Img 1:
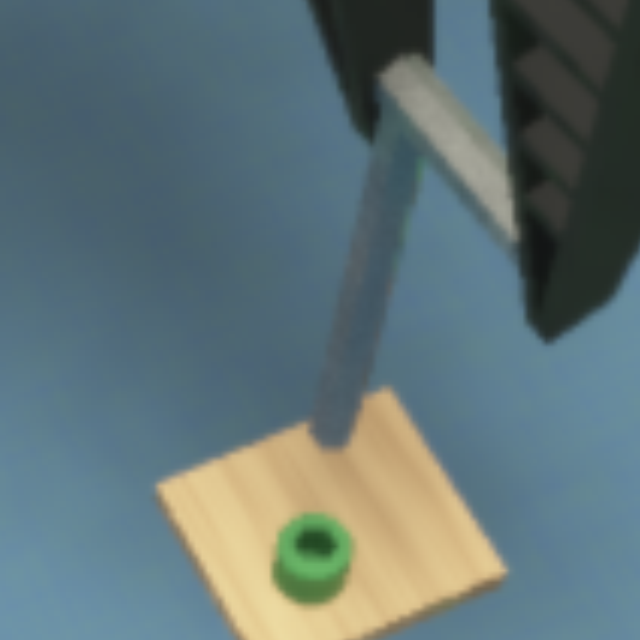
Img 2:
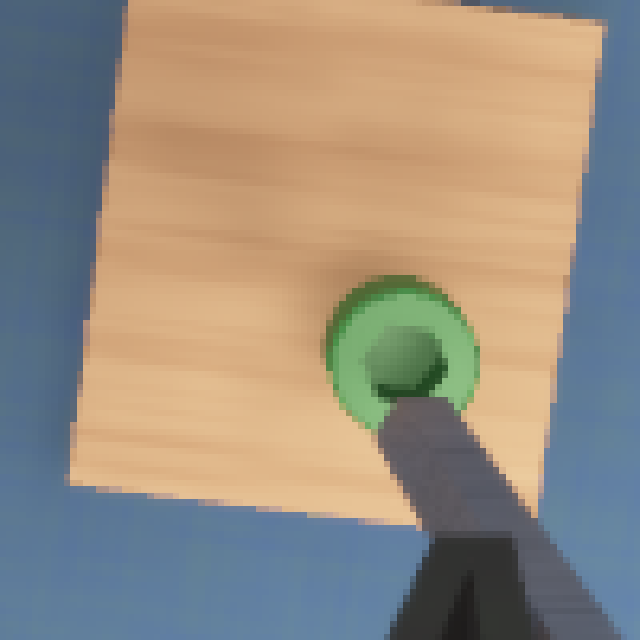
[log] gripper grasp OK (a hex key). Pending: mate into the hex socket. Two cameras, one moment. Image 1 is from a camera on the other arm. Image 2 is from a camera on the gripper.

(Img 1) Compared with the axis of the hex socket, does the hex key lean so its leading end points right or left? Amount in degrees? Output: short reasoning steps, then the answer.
Leading end at (331, 432)
50 mm back along its center line: (387, 206)
If it were straight, that would be at (378, 193)
The difference has a component of 10.9 px right
At about 8.95 px/mm, that's 10.9 / 8.95 = 1.2 mm
Its rear end leans asin(1.2 / 50) = 1° that way, so its leading end points left
So: Left, 1 degree

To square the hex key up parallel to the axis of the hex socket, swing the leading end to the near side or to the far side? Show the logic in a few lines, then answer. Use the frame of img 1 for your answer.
Leading end at (331, 432)
50 mm back along its center line: (387, 206)
If it were straight, that would be at (378, 193)
The difference has a component of 10.2 px to the near side
At about 7.22 px/mm, that's 10.2 / 7.22 = 1.4 mm
Its rear end leans asin(1.4 / 50) = 2° that way, so its leading end points to the far side
So: Near side

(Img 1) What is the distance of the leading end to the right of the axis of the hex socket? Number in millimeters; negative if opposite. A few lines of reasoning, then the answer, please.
Leading end at (331, 432), hex socket at (315, 544)
Gap along the axis ≈ 28.5 mm
Pushed straight in, it lands at (309, 539)
Its miss has a component of 6.3 px left
Scale that way ≈ 7.03 px/mm
Offset = 6.3 / 7.03 = 0.9 mm
So: -0.9

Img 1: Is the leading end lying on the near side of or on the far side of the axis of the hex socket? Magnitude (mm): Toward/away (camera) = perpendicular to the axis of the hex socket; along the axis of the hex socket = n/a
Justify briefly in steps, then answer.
Leading end at (331, 432), hex socket at (315, 544)
Gap along the axis ≈ 28.5 mm
Pushed straight in, it lands at (309, 539)
Its miss has a component of 4.1 px to the far side
Scale that way ≈ 6.08 px/mm
Offset = 4.1 / 6.08 = 0.7 mm
So: Far side, 0.7 mm
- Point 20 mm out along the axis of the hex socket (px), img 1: (330, 471)
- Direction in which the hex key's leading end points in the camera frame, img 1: [0.01, 0.38, 0.93]
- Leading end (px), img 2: (420, 436)
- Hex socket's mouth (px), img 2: (405, 365)
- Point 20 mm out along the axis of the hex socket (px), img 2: (427, 411)
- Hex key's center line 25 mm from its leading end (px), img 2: (471, 516)
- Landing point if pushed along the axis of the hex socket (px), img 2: (390, 367)
